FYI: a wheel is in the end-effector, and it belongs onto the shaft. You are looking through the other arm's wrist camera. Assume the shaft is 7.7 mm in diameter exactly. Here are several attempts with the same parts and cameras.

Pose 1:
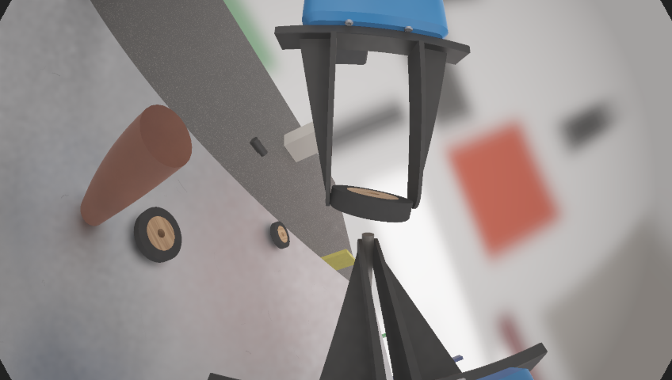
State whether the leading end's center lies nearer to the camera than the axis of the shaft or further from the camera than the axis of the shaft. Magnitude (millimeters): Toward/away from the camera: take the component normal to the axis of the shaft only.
2.9 mm nearer
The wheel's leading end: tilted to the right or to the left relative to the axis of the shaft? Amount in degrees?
10 degrees left
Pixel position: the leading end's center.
(369, 210)
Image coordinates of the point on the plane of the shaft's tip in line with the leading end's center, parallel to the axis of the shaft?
(368, 235)

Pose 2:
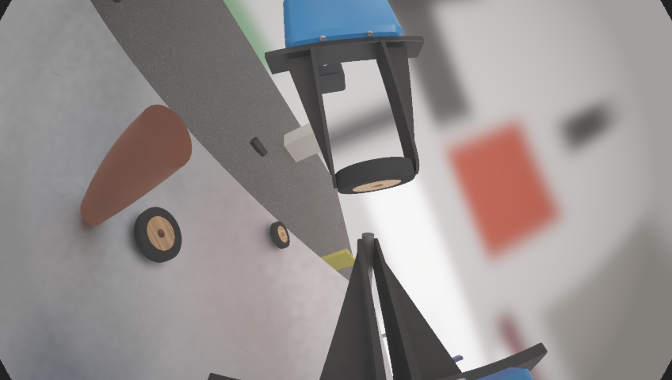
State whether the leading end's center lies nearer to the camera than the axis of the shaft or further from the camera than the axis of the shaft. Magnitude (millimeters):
4.2 mm further
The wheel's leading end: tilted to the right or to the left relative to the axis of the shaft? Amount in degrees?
11 degrees right
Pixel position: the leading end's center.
(376, 186)
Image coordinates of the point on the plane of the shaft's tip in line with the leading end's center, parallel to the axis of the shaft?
(375, 232)
